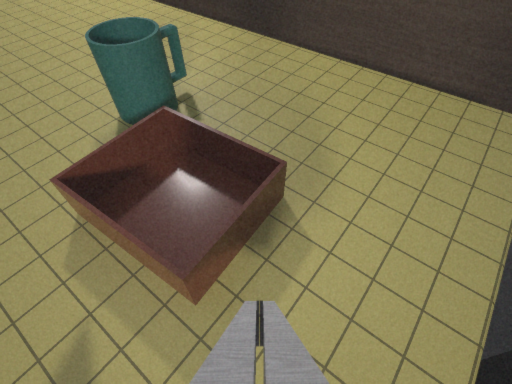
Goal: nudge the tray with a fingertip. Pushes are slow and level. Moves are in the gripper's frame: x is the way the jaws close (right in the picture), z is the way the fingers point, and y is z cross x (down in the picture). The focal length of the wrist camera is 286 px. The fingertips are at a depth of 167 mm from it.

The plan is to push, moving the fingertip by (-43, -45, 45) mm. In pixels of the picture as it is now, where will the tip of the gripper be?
(201, 223)

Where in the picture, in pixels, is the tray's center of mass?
(178, 194)

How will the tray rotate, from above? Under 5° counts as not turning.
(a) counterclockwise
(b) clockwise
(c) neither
c
